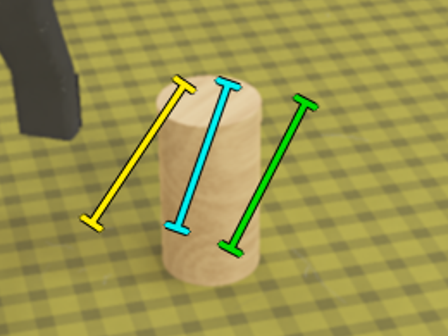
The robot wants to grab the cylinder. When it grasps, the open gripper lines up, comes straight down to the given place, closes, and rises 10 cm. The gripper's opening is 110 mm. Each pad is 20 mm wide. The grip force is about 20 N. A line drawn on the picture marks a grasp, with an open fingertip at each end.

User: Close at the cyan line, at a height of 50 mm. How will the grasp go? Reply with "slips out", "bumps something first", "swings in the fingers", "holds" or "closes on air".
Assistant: holds
